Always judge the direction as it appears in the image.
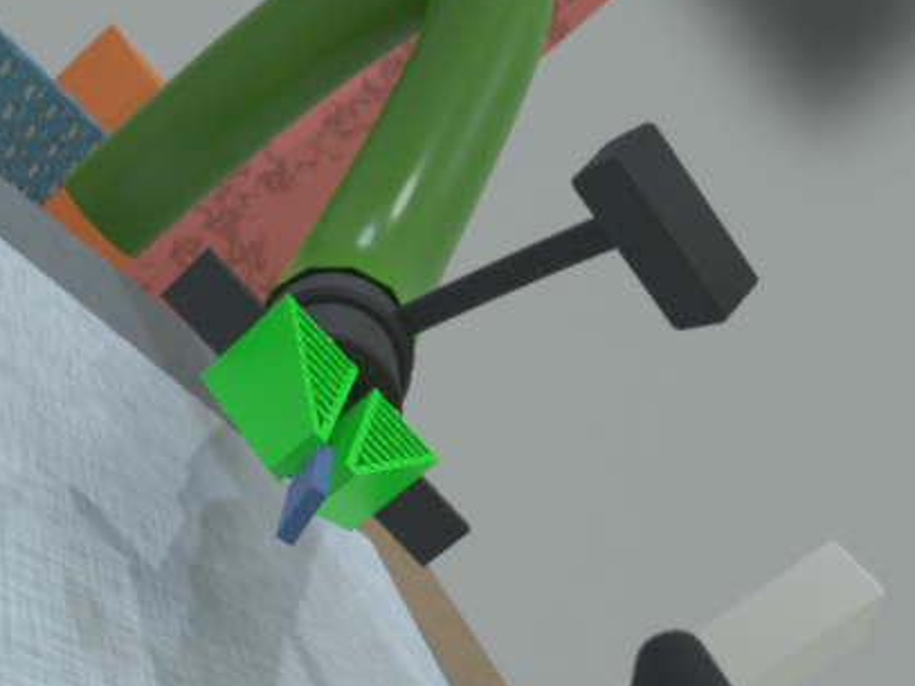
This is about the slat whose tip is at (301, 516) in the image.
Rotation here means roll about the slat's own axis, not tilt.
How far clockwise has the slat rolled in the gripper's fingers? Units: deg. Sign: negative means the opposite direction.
-15
